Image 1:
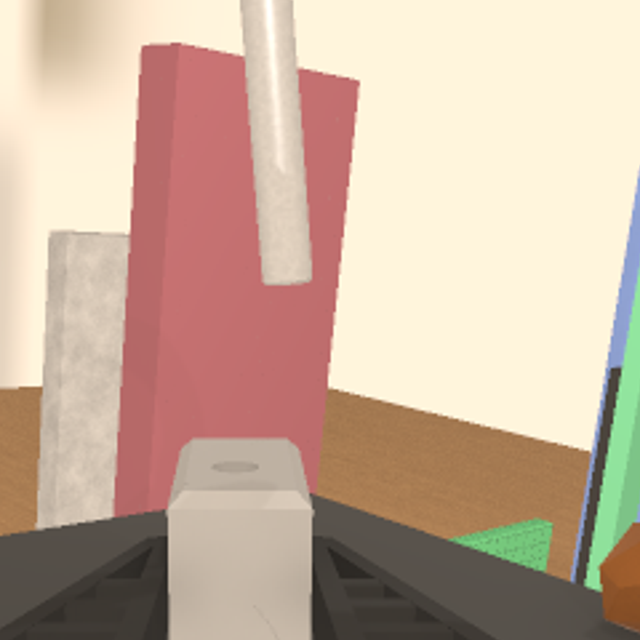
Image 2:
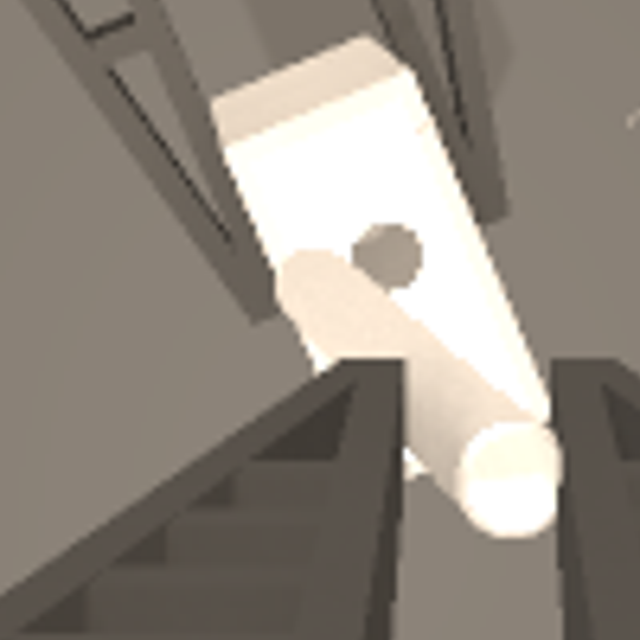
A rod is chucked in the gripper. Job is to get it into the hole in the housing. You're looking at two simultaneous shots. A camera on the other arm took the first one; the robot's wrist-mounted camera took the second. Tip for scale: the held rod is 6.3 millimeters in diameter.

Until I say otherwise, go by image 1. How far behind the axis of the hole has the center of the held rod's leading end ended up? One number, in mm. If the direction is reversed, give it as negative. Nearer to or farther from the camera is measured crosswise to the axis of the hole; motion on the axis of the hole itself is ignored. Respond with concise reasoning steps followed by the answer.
Leading end at (287, 283), hole at (235, 467)
Gap along the axis ≈ 25.0 mm
Pushed straight in, it lands at (285, 475)
Its miss has a component of 7.9 px toward the viewer
Scale that way ≈ 1.81 px/mm
Offset = 7.9 / 1.81 = 4.4 mm
Answer: -4.4
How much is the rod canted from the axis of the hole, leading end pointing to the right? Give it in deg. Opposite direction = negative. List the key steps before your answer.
Leading end at (287, 283)
30 mm back along its center line: (268, 32)
If it were straight, that would be at (290, 30)
The difference has a component of 21.9 px to the left
At about 8.31 px/mm, that's 21.9 / 8.31 = 2.6 mm
Its back end leans asin(2.6 / 30) = 5° that way, so its leading end points to the right
Answer: 5
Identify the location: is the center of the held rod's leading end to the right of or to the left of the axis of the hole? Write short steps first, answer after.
Leading end at (287, 283), hole at (235, 467)
Gap along the axis ≈ 25.0 mm
Pushed straight in, it lands at (285, 475)
Its miss has a component of 50.9 px to the right
Scale that way ≈ 7.44 px/mm
Offset = 50.9 / 7.44 = 6.8 mm
Answer: Right
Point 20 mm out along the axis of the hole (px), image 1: (234, 319)
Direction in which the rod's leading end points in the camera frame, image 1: [0.09, 0.97, 0.22]
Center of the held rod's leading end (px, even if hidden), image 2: (314, 283)
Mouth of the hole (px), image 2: (387, 256)
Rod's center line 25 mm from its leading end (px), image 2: (369, 337)
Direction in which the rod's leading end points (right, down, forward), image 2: [-0.20, -0.11, 0.97]
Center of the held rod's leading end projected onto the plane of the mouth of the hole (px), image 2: (297, 240)
